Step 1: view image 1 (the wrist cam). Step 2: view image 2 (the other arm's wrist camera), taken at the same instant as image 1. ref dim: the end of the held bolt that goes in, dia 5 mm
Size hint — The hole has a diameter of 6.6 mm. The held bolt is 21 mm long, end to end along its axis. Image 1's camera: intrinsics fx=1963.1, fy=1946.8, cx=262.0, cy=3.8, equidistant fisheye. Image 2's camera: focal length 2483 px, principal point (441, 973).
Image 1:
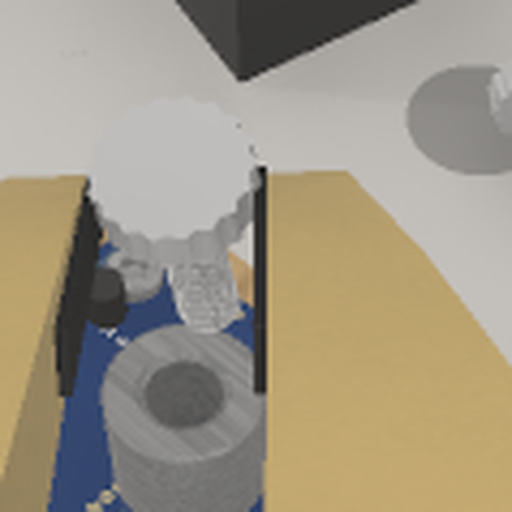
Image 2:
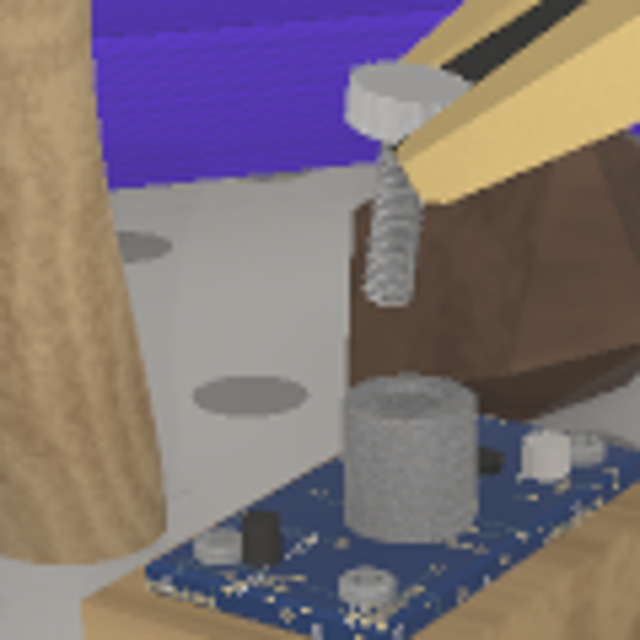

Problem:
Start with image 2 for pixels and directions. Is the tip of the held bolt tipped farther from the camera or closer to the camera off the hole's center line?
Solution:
Farther

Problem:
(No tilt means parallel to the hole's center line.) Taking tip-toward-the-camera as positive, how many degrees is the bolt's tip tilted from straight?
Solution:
-4 degrees

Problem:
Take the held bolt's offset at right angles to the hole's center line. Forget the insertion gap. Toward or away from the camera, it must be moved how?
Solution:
Toward the camera

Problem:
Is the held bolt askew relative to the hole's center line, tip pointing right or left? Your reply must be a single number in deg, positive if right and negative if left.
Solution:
-7

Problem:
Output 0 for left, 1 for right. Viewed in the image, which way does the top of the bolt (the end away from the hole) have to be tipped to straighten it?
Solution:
0

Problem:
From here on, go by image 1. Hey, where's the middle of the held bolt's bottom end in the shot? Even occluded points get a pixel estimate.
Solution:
(209, 307)

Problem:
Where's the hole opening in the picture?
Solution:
(183, 389)

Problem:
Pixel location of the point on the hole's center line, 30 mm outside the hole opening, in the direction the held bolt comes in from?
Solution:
(161, 167)

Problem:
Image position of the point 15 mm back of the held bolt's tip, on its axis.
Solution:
(182, 211)

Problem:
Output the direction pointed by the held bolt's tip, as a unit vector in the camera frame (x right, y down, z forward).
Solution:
[0.10, 0.60, 0.80]

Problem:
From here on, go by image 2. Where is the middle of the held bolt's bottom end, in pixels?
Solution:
(387, 295)

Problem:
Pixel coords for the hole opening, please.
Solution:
(409, 397)

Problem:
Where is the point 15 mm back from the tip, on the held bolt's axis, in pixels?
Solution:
(405, 147)

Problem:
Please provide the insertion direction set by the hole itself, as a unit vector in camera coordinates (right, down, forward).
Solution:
[-0.01, 0.83, 0.55]

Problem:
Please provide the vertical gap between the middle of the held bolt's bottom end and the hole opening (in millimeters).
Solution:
9.7

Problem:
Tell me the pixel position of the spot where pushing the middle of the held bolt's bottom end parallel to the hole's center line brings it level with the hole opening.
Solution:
(387, 389)

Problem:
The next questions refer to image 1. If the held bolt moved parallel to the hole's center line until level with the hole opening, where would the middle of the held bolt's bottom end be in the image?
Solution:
(214, 371)

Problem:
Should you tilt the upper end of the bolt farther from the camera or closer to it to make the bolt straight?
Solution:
farther

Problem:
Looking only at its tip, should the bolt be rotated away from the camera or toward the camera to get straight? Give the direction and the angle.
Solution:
Toward the camera, 6°
